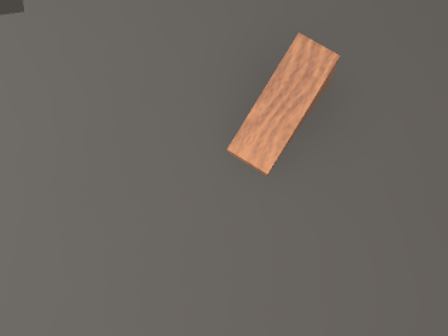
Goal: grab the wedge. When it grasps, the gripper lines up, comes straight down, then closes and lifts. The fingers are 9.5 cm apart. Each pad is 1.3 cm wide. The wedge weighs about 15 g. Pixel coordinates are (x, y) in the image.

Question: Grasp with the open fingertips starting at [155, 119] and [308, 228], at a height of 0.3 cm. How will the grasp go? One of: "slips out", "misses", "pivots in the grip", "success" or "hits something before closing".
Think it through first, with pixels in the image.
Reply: Way in: clear.
Between the pads: nothing. They close 0.4 cm to the side of it.
Answer: misses
